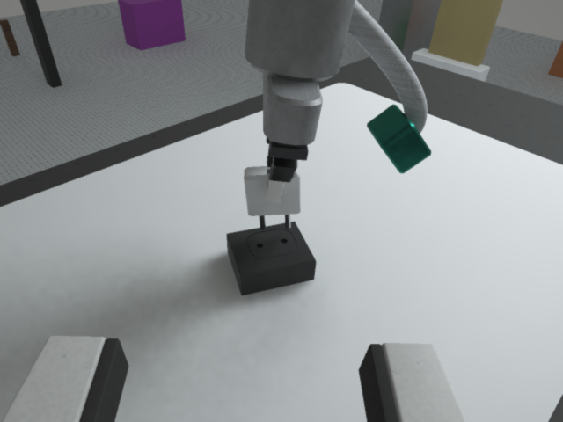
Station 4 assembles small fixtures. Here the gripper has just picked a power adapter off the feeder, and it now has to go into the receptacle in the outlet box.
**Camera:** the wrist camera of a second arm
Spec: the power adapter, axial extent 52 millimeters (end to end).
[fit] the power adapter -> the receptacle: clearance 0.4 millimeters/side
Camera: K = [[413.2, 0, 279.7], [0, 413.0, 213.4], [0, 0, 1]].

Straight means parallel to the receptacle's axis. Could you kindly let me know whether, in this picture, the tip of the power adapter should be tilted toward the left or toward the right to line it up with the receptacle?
The tip should be tilted toward the left.
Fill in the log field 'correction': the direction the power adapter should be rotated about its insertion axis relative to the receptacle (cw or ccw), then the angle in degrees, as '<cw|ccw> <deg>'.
ccw 16
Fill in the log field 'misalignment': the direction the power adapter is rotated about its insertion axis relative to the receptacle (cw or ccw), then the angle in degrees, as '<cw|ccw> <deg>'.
cw 16
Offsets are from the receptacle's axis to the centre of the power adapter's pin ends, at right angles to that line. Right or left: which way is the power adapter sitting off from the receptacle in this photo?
right
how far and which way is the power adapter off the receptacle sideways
2.2 mm right
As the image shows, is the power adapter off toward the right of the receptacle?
Yes
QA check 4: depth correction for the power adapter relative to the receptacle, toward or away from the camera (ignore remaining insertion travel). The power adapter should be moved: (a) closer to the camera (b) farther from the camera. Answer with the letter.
a
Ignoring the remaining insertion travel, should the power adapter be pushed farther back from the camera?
No.
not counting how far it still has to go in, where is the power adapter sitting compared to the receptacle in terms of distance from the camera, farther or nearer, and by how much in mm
farther, 8.7 mm
